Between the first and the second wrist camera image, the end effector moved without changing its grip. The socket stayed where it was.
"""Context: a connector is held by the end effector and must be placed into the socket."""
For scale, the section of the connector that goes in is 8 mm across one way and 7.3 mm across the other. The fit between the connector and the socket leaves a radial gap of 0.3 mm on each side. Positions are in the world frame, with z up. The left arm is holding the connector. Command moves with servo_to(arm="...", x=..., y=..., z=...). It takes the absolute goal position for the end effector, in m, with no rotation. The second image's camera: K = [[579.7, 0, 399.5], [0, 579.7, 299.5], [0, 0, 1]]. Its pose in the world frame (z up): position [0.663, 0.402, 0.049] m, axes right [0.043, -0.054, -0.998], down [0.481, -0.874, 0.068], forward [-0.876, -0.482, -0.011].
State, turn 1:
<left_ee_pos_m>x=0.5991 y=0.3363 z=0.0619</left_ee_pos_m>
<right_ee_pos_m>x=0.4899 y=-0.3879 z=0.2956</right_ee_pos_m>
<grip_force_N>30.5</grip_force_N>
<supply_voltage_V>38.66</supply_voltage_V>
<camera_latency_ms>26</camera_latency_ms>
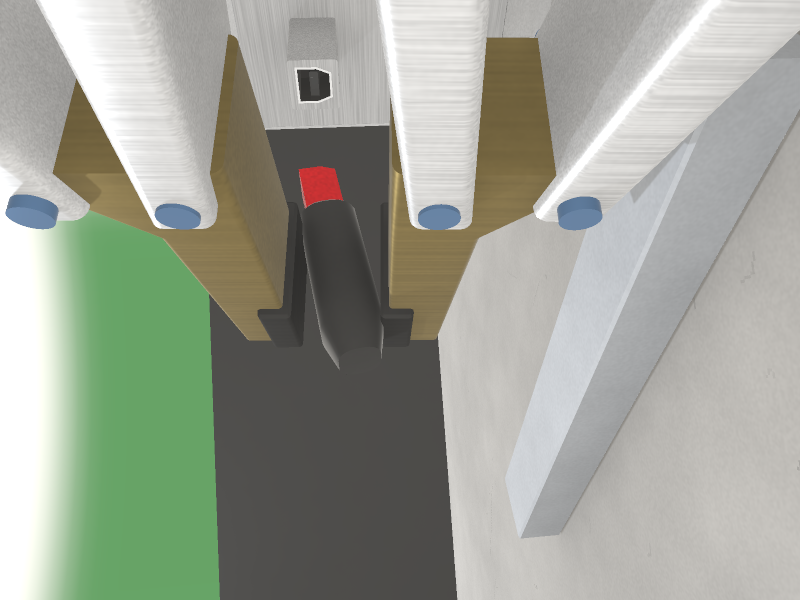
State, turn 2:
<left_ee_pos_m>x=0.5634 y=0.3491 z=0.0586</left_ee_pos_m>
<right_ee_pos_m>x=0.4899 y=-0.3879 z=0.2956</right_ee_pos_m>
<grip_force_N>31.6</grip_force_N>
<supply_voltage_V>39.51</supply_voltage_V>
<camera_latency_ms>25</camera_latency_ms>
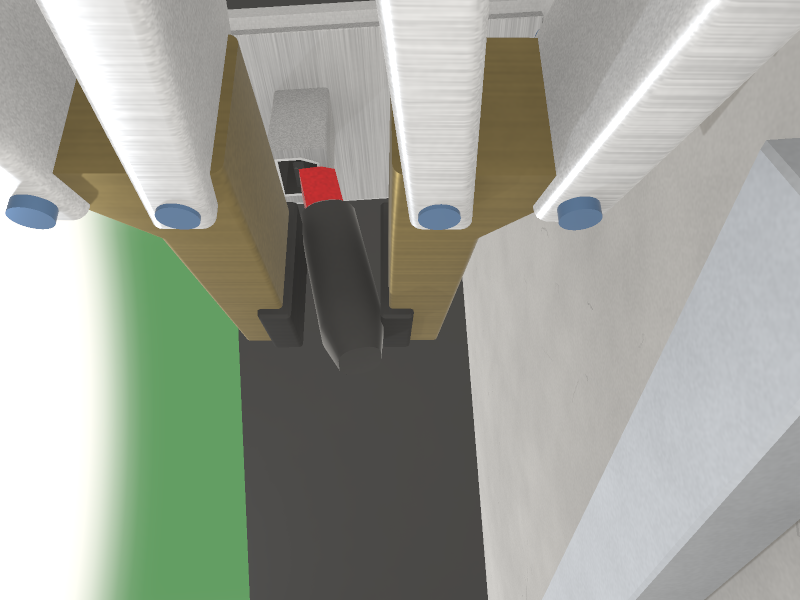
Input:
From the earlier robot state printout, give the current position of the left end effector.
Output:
x=0.5634 y=0.3491 z=0.0586
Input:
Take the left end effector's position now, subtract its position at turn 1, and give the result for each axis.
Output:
x=-0.0357 y=0.0128 z=-0.0033
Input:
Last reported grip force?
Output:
31.6 N
